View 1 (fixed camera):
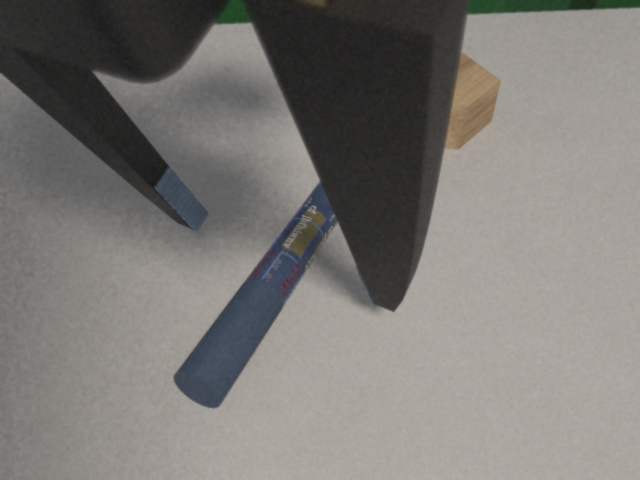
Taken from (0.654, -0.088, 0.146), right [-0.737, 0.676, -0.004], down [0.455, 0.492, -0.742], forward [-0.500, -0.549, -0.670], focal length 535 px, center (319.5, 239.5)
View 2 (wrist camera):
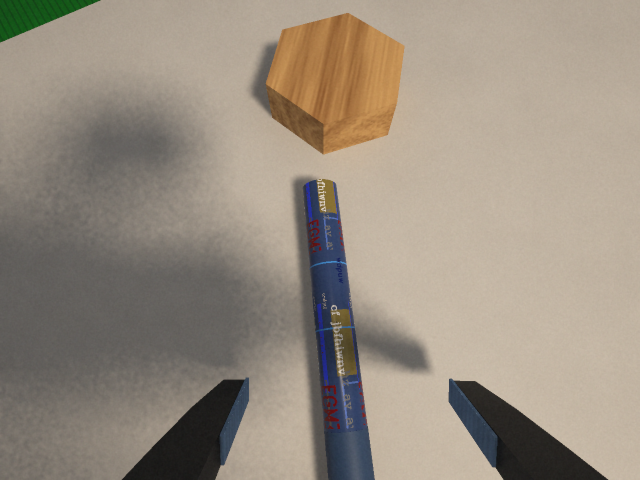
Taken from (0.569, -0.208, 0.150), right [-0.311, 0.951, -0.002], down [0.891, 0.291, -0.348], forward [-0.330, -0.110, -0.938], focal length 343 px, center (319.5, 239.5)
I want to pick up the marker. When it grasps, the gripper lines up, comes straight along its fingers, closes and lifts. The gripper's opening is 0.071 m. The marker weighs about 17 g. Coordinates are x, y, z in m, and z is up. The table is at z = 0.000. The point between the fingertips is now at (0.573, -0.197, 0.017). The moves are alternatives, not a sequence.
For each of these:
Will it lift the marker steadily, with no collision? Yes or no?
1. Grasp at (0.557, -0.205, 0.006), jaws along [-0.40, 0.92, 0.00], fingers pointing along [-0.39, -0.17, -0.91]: Yes
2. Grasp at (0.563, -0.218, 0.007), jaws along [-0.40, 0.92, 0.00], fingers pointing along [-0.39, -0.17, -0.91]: Yes
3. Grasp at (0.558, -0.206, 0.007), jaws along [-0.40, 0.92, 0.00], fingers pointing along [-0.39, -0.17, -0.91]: Yes
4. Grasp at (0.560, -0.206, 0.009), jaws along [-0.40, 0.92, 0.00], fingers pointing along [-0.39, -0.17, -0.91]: Yes
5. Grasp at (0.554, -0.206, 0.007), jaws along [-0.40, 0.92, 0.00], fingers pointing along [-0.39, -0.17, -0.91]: Yes
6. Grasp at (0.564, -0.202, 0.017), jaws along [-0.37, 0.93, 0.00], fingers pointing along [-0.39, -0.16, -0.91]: No
